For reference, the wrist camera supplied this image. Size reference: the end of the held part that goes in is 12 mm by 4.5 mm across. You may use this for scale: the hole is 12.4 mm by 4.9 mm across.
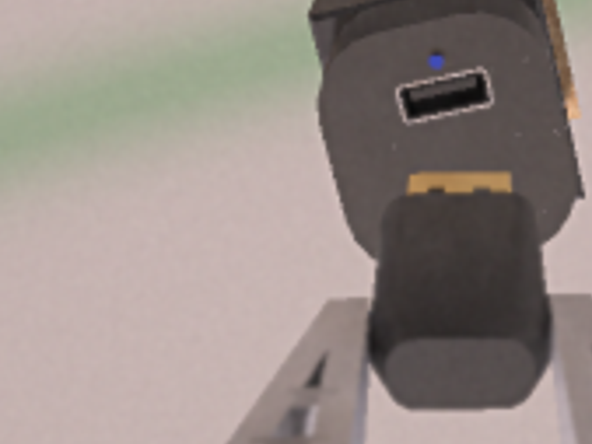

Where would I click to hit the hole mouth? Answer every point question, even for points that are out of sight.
(444, 95)
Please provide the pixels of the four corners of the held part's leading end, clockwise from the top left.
(408, 173), (509, 171), (509, 206), (409, 208)
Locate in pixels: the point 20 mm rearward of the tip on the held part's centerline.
(459, 257)
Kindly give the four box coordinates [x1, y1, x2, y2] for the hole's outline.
[398, 70, 491, 121]
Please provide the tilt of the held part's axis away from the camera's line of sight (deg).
22
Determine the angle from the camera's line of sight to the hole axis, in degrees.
16
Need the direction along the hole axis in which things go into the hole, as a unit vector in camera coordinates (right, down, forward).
[0.00, -0.32, 0.95]
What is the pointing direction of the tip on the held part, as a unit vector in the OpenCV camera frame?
[0.00, -0.36, 0.93]
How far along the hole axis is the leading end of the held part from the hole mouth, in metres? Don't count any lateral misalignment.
0.0378 m
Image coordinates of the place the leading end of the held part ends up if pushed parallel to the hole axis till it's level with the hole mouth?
(459, 101)
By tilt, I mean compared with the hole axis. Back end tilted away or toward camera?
away
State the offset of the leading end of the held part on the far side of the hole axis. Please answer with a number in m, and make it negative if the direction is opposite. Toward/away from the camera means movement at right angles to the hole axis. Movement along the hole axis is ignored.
0.0007
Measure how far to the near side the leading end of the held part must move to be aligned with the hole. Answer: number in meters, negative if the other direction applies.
0.0007
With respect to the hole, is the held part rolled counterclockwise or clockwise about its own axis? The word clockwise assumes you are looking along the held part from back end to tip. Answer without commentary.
clockwise
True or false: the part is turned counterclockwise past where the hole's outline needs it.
False
